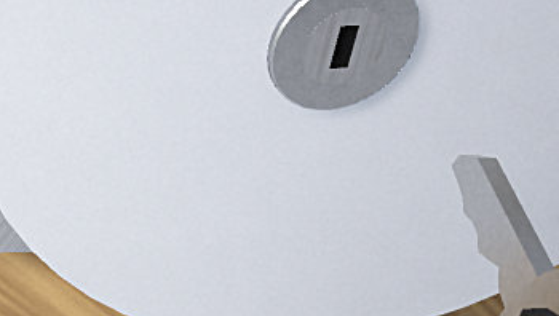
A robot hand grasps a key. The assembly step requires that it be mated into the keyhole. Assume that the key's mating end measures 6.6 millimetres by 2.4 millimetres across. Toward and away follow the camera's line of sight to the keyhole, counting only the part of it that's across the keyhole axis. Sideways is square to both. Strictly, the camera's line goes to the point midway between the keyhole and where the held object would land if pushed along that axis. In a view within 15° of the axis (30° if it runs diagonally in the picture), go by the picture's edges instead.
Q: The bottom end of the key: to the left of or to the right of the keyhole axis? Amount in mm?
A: 2.0 mm right
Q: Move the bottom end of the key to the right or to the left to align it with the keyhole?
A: left
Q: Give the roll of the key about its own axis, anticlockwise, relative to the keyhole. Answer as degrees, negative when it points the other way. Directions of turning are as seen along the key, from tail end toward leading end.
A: -4
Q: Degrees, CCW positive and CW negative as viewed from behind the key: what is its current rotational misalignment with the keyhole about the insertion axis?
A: -4°
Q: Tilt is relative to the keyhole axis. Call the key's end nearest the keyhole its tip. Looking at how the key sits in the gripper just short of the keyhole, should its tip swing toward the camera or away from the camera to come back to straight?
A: Its tip should swing 10° away from the camera.
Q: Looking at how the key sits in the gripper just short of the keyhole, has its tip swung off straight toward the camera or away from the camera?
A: Its tip has swung 10° toward the camera.
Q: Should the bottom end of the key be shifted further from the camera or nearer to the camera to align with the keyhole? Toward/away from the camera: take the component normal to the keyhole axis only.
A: nearer
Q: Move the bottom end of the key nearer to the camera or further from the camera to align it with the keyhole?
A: nearer
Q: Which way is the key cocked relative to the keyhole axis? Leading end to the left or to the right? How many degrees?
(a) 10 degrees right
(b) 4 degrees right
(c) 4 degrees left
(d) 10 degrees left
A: a
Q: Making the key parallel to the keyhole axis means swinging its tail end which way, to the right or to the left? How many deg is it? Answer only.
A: 10 degrees right
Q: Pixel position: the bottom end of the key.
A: [464, 160]
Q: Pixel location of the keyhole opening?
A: [344, 47]
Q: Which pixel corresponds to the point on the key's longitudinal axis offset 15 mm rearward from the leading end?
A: [507, 247]
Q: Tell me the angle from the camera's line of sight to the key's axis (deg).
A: 52
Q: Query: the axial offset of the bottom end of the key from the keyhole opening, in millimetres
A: 33.0
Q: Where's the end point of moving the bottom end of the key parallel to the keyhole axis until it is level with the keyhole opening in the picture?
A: [372, 57]
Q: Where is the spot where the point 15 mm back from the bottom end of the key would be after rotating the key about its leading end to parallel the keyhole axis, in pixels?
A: [521, 224]
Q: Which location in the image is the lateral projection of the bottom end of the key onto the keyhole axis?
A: [430, 148]
